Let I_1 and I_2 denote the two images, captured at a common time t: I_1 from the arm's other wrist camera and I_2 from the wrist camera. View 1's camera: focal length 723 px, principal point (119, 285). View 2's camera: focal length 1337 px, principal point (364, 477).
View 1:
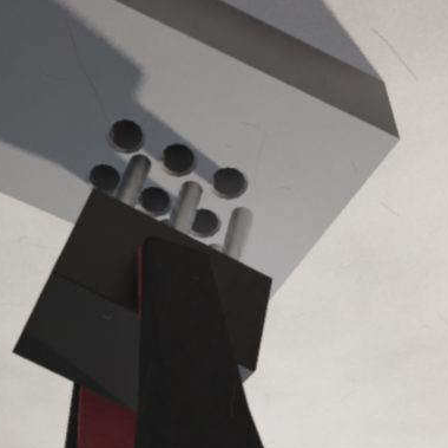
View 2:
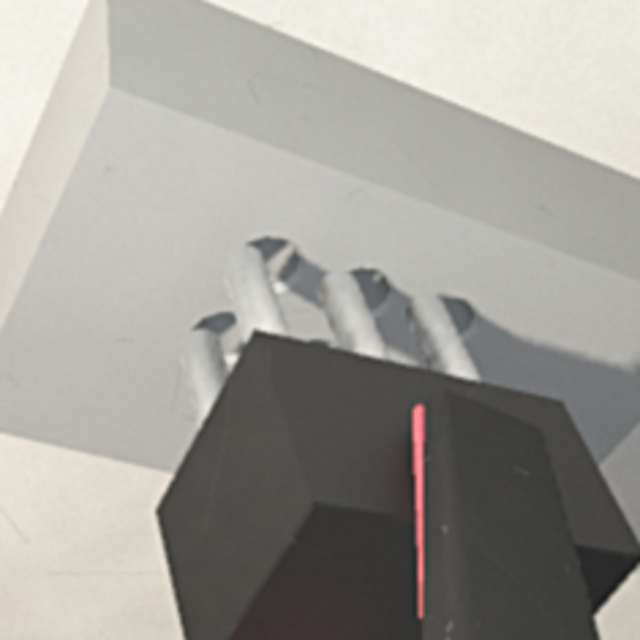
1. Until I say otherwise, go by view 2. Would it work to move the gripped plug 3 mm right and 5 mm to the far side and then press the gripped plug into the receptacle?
Not yet. Tilt the gripped plug's back end 7° left, pivoting on its tip. Then make that move, and guide it straight in.

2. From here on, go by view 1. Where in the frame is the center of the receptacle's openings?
(165, 181)

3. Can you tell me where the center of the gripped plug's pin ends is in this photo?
(179, 209)

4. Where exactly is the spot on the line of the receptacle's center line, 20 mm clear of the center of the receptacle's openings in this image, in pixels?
(154, 237)

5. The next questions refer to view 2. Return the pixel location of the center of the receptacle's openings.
(337, 330)

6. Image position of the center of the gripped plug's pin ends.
(313, 327)

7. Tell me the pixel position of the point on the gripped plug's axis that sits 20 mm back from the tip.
(359, 446)

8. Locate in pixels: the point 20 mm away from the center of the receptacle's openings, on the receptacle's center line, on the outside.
(360, 453)

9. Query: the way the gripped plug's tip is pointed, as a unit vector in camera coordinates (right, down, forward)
[-0.26, -0.71, 0.66]

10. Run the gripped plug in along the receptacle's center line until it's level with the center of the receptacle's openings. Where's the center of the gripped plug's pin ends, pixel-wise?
(309, 305)

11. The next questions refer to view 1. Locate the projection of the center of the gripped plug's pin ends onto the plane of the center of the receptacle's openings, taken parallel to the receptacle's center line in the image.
(181, 198)

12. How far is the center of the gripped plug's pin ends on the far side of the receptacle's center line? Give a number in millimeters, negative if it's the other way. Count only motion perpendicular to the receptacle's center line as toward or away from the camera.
4

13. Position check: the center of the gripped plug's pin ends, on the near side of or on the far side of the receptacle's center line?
far side
